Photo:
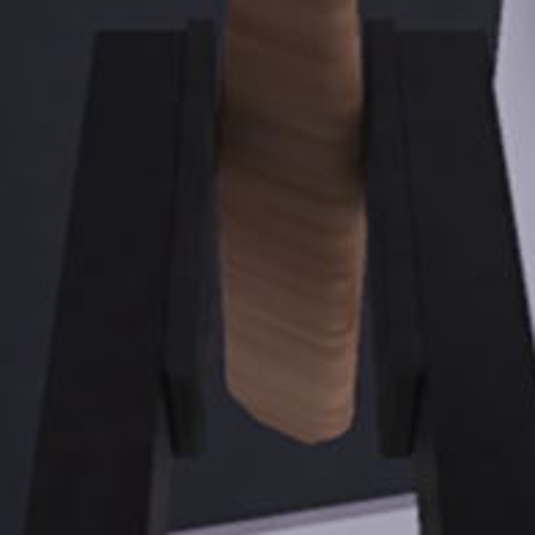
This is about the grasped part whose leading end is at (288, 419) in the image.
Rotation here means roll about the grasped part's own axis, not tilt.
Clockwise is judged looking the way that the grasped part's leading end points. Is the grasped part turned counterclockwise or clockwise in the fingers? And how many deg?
27° clockwise
